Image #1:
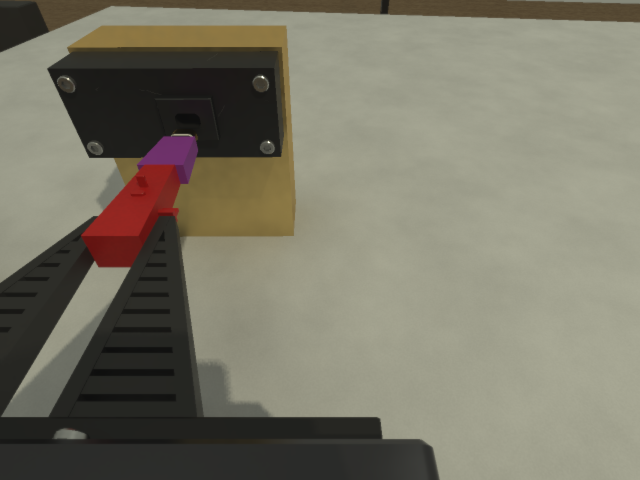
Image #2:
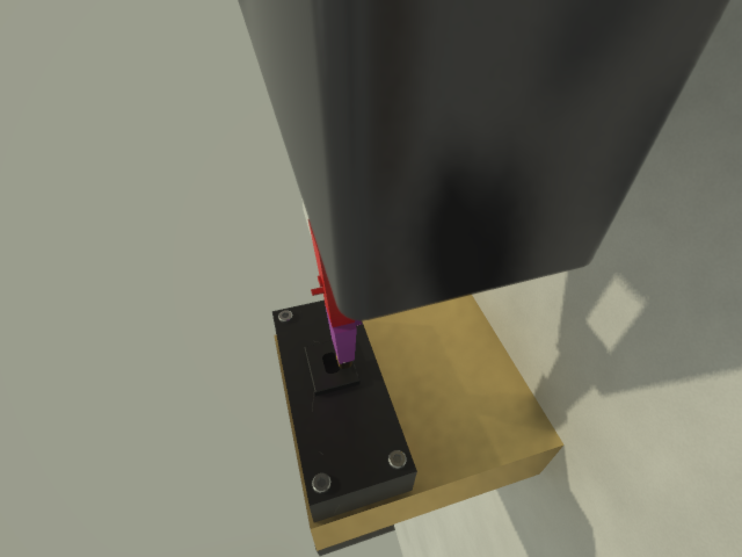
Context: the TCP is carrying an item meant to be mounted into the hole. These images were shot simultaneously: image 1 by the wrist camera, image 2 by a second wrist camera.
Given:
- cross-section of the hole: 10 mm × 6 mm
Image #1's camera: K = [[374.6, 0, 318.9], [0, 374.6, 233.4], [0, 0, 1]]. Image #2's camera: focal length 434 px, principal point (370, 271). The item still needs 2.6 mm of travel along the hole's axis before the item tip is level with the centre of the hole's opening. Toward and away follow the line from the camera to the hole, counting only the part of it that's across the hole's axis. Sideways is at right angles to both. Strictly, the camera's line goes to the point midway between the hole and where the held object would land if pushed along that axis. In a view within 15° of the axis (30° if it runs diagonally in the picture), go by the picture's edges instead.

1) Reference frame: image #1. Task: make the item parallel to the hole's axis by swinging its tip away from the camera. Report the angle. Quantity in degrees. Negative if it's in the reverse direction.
-0.8
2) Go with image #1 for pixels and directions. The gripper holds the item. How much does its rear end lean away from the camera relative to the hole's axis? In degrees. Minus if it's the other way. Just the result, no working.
-0.8
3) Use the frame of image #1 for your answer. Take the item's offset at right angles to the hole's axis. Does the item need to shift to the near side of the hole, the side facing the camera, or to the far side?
near
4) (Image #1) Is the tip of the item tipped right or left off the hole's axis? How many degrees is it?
Right, 1.1°
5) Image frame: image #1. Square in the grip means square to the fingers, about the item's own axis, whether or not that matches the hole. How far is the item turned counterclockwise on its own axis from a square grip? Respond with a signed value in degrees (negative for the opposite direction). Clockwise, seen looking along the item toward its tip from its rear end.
0.0
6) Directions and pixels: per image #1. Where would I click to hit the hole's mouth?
(187, 120)
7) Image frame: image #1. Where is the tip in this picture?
(186, 135)
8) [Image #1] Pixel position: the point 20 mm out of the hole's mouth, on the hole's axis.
(174, 145)
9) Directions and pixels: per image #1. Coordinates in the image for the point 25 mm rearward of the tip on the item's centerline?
(167, 167)
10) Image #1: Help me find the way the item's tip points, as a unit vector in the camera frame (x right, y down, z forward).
[0.00, -0.66, 0.75]
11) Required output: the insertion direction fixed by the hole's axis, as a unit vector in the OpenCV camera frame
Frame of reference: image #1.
[-0.01, -0.67, 0.74]
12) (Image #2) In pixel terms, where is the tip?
(343, 359)
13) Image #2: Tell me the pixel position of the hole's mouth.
(331, 362)
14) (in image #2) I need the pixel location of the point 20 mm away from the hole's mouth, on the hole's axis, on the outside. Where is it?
(328, 334)
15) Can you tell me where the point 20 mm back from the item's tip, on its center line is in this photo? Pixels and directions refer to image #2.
(341, 330)
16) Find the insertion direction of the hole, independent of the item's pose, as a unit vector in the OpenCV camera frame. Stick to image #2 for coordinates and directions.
[-0.02, 0.69, 0.72]
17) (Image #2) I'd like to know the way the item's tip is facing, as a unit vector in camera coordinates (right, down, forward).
[0.00, 0.68, 0.73]
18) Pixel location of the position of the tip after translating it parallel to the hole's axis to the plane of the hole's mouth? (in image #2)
(343, 362)
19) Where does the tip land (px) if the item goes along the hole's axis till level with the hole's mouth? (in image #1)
(187, 132)
